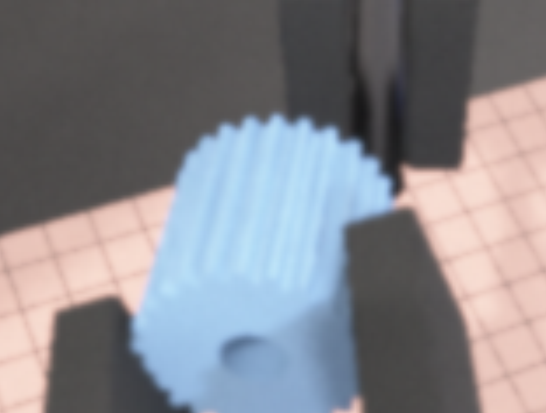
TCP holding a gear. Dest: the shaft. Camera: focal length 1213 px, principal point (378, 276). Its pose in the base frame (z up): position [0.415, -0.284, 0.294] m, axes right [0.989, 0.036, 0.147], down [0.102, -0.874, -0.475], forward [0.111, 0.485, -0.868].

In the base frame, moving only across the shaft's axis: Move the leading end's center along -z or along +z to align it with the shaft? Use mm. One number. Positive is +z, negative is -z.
-7.1
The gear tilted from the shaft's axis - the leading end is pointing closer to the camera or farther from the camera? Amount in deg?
farther, 1°
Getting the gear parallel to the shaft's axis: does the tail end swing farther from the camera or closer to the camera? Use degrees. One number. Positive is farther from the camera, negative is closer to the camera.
+1
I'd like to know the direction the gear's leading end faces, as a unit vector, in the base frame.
[0.09, 0.96, -0.25]
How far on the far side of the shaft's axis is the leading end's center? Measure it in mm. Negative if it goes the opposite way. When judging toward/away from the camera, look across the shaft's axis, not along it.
-8.4
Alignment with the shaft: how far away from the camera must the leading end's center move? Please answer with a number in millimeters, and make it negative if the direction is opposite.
+8.4
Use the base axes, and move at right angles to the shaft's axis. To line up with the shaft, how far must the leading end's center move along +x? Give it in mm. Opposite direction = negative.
+11.7
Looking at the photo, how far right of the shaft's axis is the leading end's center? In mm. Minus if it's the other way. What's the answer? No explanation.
-10.9
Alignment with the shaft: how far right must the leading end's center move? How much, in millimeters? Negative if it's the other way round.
+10.9
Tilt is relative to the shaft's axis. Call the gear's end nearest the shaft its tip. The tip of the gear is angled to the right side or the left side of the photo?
It is angled to the right side.
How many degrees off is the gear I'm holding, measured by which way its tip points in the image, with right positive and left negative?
5°
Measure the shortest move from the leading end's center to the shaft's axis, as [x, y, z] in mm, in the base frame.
[11.7, -1.7, -7.1]
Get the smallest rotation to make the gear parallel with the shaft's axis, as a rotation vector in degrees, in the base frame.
[1, 1, 5]
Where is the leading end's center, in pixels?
(286, 202)
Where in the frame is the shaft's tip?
(377, 186)
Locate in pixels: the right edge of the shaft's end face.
(405, 187)
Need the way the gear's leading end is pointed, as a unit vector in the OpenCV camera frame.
[0.09, -0.71, 0.69]
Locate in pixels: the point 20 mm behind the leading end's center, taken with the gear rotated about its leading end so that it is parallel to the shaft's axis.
(276, 336)
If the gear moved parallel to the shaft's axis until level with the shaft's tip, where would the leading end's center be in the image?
(291, 132)
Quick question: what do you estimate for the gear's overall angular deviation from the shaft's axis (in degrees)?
5°
